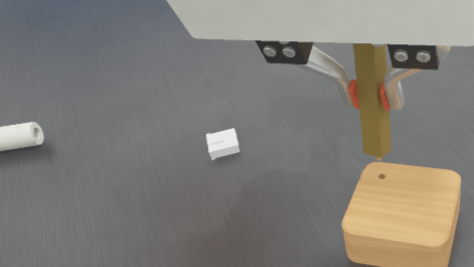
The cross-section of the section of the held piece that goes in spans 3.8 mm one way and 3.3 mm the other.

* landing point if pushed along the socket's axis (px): [379, 175]
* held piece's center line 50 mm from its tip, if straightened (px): [370, 68]
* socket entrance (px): [381, 176]

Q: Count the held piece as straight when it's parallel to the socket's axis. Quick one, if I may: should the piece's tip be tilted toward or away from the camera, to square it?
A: Away

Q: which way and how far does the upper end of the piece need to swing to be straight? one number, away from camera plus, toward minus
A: -6°

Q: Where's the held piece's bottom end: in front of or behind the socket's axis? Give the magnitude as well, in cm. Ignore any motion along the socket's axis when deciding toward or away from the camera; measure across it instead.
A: behind, 0.07 cm

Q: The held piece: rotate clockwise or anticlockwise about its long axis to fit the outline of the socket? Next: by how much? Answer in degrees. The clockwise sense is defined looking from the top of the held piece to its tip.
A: Unclear from this view: probably between 19 degrees clockwise and 28 degrees anticlockwise. A closer look or another angle would help.
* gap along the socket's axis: 1.10 cm
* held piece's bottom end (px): [378, 159]

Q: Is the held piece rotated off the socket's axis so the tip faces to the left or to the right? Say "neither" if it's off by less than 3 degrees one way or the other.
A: neither
